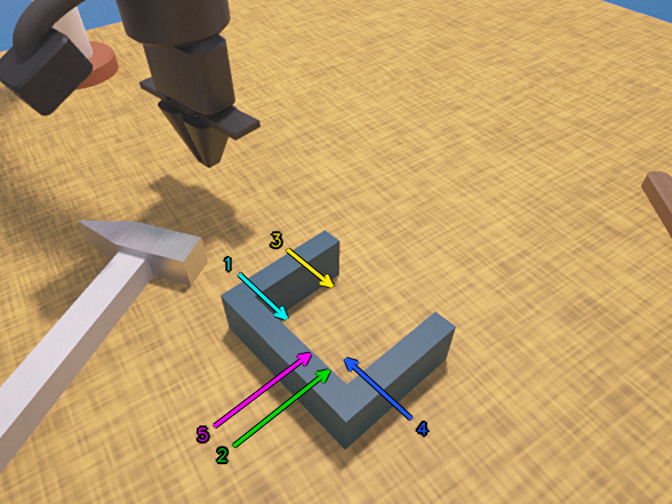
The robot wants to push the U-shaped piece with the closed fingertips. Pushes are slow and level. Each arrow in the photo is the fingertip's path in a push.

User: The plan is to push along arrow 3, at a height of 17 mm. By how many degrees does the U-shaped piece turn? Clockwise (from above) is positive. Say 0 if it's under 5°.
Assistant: 17
